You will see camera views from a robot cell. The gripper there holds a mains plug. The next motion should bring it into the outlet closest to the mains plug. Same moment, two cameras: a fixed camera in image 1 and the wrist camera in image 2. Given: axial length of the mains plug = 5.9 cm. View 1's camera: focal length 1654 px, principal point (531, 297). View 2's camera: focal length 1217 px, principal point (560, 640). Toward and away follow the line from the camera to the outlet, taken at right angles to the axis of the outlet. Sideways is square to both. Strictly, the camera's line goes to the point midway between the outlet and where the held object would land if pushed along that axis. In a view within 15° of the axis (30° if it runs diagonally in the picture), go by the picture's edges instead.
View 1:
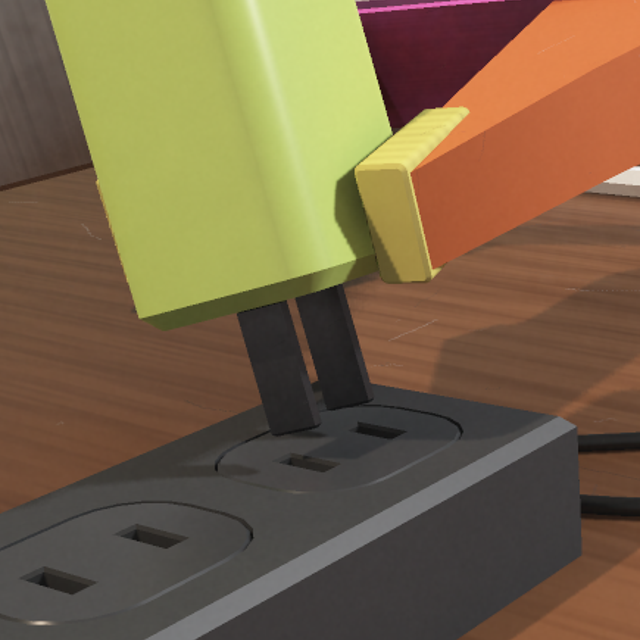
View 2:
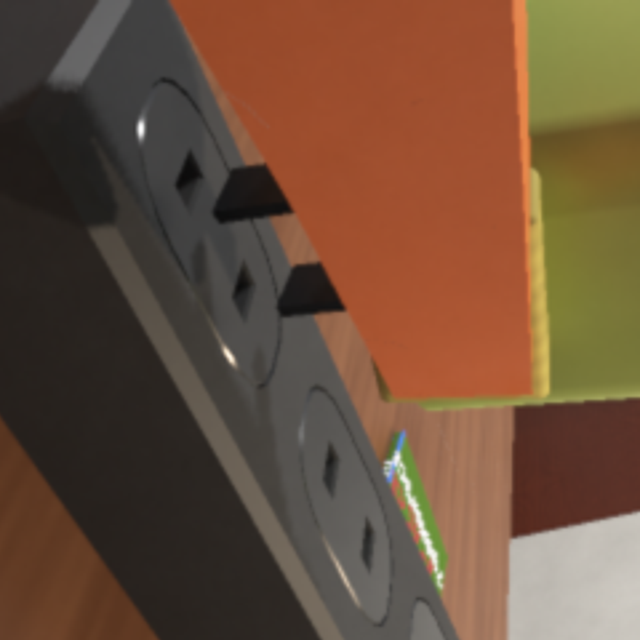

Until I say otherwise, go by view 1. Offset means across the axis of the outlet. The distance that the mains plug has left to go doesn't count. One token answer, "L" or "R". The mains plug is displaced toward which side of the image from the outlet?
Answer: L
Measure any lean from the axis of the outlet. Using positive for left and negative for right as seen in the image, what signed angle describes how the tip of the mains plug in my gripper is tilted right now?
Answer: -11°
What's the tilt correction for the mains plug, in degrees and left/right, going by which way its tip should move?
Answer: 11° left
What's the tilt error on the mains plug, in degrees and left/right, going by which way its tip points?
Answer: 11° right
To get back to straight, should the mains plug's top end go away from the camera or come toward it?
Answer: Toward
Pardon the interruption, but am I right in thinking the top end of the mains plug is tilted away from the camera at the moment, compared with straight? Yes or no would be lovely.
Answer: Yes
